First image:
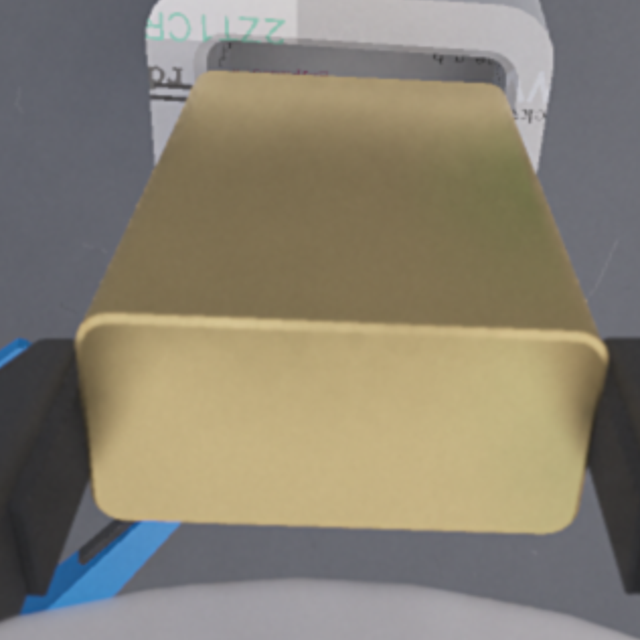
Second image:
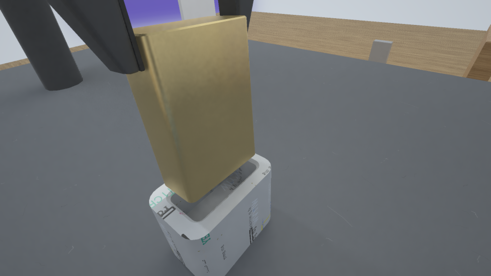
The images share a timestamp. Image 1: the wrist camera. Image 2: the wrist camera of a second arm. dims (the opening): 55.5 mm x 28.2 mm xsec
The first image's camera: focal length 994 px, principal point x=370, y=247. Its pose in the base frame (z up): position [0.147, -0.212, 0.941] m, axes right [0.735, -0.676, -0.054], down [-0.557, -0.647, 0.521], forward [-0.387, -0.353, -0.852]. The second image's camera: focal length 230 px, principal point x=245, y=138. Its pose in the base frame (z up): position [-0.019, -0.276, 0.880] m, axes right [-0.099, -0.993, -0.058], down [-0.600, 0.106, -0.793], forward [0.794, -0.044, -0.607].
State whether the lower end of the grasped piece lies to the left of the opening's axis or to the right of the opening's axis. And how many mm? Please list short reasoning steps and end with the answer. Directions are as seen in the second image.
Leading end at x=213, y=167, opening at x=215, y=179
Gap along the axis ≈ 10.9 mm
Pushed straight in, it lands at x=215, y=179
Its miss has a component of 0.1 px left
Scale that way ≈ 1.57 px/mm
Offset = 0.1 / 1.57 = 0.1 mm
So: left, 0.1 mm
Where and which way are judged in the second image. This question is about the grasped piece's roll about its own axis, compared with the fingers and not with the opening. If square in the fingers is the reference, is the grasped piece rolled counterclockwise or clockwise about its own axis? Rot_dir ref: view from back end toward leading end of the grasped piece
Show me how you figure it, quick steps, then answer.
Across its leading end, its midline runs from x=177, y=193 to x=241, y=147
Square in the fingers, that would run from x=179, y=194 to x=239, y=146
So it's rolled about 3° clockwise
So: clockwise
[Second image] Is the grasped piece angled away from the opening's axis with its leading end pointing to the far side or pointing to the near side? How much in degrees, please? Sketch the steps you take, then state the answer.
If it were straight, the grasped piece would be seen about 46° from end-on
It's seen about 52° from end-on
Its back end leans 52 - 46 = 6° to the far side, so its leading end points to the near side
So: near side, 6°
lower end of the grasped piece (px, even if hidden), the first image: x=348, y=149
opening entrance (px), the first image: x=353, y=124
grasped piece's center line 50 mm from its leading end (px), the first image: x=344, y=290
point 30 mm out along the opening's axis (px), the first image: x=340, y=201
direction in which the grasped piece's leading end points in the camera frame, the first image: [-0.01, -0.46, 0.89]
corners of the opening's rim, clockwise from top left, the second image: x=166, y=196, x=228, y=149, x=258, y=164, x=197, y=222
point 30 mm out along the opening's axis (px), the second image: x=208, y=143
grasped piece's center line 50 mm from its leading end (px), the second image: x=198, y=90
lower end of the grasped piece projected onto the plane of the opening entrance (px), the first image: x=352, y=124
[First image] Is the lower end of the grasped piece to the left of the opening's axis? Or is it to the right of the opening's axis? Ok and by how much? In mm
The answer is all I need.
left, 0.1 mm
